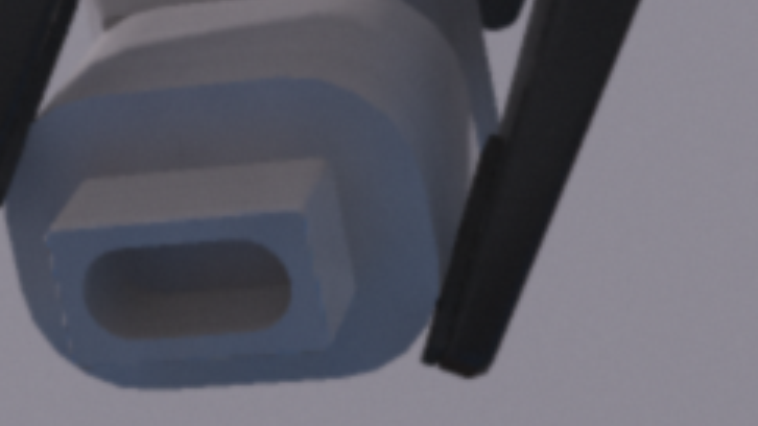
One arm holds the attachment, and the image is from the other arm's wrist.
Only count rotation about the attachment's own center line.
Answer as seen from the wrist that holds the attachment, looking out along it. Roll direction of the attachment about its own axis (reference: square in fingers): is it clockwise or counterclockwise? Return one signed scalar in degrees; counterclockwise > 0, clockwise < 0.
-29
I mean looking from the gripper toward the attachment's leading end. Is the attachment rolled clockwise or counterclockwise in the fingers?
Clockwise
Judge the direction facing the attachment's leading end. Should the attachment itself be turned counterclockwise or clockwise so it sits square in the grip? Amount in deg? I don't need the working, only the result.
Clockwise, 29°
